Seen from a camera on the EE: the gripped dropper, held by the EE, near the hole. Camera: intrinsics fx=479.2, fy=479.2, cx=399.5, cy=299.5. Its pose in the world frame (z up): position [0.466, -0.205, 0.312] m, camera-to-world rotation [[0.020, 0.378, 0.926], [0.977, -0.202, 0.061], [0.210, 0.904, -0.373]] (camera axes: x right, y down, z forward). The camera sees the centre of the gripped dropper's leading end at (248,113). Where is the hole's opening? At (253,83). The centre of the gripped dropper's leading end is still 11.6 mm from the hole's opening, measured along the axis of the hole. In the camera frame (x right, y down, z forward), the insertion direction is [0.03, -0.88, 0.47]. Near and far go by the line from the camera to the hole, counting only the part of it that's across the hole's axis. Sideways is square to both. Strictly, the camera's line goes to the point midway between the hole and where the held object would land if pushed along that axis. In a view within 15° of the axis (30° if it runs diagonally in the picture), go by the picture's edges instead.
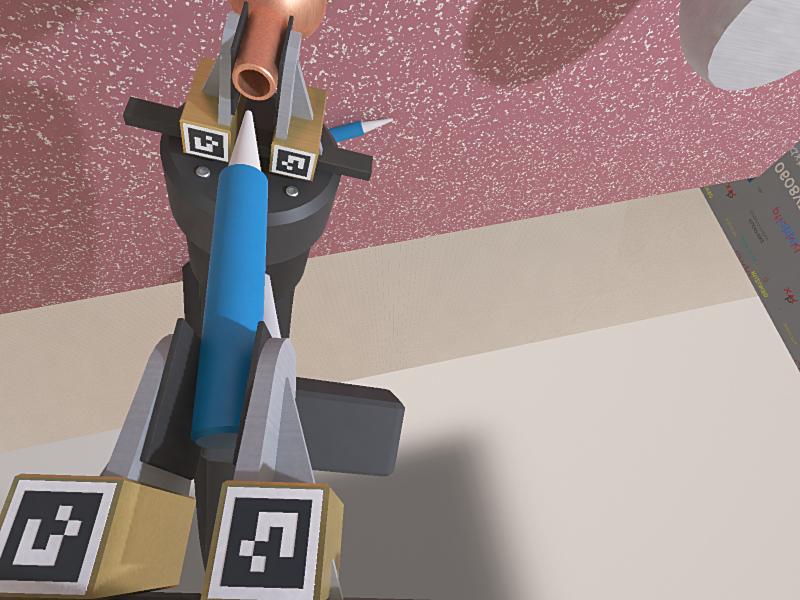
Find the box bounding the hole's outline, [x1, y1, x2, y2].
[237, 69, 270, 97]

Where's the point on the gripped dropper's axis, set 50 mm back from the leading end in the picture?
(239,242)

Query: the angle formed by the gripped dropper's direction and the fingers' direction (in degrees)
9°

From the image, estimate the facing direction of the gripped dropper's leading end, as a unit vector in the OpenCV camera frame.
[-0.12, -0.85, 0.52]

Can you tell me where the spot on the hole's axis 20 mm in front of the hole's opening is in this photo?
(242,129)

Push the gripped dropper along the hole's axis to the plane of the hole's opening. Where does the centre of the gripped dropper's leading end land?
(255,87)

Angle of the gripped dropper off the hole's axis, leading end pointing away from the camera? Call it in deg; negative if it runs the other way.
7

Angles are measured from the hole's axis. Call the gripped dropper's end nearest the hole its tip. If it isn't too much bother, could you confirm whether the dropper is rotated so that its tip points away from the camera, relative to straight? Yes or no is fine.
Yes

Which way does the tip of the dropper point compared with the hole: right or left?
Left

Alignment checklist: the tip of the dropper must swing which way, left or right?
right

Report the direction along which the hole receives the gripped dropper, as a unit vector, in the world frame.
[0.10, 0.23, -0.97]

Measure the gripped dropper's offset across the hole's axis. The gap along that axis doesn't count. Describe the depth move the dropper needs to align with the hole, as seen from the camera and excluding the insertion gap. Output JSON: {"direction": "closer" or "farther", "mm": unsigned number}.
{"direction": "closer", "mm": 1.3}

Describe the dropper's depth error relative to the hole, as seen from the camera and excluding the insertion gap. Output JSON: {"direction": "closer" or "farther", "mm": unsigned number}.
{"direction": "farther", "mm": 1.3}

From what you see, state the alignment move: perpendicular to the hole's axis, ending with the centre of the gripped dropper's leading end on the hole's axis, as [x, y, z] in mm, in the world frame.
[-1.5, 0.1, -0.1]

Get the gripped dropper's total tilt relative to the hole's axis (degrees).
9°
